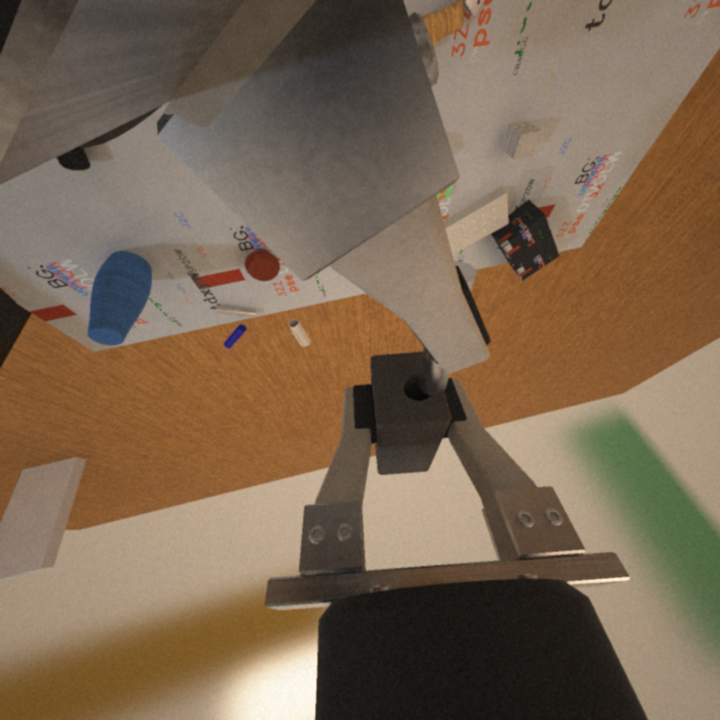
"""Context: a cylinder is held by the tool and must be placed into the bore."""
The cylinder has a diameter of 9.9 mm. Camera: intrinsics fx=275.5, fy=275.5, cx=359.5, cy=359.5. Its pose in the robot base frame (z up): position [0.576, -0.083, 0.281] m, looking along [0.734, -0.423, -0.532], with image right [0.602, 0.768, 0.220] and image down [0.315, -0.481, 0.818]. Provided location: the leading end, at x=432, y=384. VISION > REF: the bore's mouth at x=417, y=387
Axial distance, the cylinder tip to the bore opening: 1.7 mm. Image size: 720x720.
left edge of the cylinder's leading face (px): x=419, y=381
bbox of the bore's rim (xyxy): [403, 376, 431, 399]
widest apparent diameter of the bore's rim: 29 px
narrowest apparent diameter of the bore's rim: 23 px
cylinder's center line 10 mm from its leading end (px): x=435, y=368
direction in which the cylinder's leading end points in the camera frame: [0.09, 0.63, 0.77]
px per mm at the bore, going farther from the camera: 2.2
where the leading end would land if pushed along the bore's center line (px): x=431, y=386
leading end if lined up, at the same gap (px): x=417, y=385

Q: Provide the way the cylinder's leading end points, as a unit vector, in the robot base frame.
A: [0.82, -0.56, 0.13]

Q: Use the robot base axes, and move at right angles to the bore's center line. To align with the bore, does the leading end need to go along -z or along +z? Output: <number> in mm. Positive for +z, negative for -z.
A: -0.9

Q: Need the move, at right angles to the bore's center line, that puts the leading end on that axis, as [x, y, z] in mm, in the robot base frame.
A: [-3.1, -4.4, -0.9]

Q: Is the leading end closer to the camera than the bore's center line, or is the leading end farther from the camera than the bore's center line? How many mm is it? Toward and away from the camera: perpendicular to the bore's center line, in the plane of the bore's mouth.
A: farther, 2.0 mm
